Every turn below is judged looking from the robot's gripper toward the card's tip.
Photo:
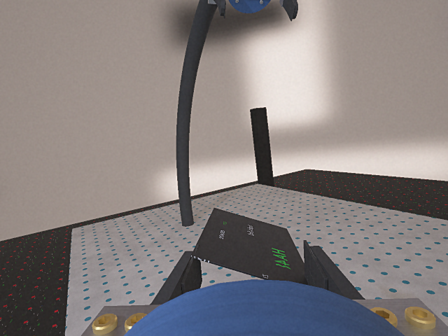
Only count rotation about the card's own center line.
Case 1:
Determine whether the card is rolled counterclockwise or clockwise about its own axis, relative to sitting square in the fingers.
clockwise
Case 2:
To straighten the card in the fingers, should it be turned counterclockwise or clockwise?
counterclockwise
